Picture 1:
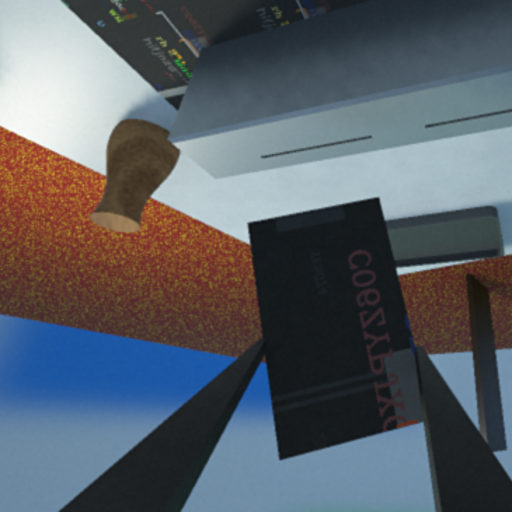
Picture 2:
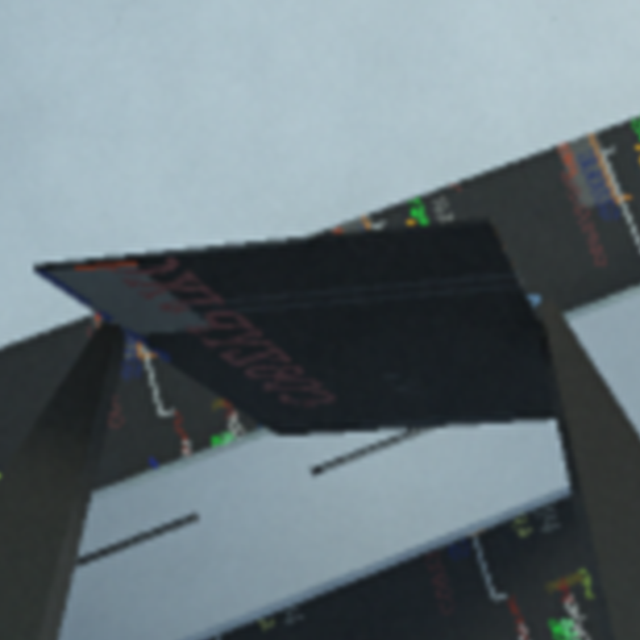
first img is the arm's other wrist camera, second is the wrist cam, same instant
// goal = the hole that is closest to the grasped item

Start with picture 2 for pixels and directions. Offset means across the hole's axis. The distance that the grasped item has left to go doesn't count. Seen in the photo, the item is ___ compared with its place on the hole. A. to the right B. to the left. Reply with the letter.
B
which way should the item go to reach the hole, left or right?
right
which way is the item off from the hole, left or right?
left
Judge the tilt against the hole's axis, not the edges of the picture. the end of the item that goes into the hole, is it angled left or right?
right
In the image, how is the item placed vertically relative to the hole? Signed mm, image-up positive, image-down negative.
-1.4 mm
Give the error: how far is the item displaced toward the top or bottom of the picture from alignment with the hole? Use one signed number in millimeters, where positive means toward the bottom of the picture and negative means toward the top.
+1.4 mm
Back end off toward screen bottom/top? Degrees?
Toward screen top, 11.4°
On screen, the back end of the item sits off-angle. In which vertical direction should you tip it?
Down
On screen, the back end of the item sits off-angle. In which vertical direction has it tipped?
Up
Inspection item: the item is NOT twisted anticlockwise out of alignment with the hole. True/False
True
